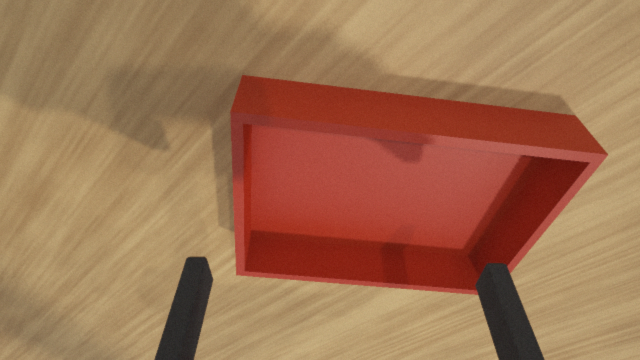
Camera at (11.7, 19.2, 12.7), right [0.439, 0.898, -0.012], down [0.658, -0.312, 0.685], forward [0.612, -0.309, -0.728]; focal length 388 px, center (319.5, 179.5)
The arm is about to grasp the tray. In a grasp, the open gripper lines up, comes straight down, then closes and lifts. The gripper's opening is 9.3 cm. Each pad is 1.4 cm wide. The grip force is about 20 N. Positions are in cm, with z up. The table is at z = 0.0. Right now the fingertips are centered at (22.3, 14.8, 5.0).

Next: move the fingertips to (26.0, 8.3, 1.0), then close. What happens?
The fingers miss it, and close on air.
